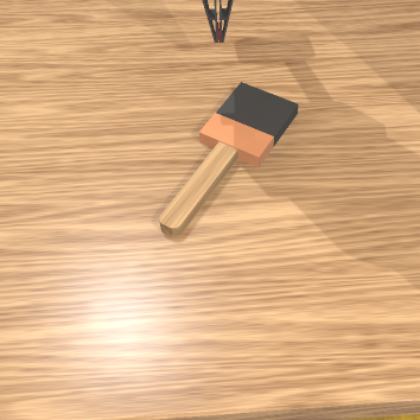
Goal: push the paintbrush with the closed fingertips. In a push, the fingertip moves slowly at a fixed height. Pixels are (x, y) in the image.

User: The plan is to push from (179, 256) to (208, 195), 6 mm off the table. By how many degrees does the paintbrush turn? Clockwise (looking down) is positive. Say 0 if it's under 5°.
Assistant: 0
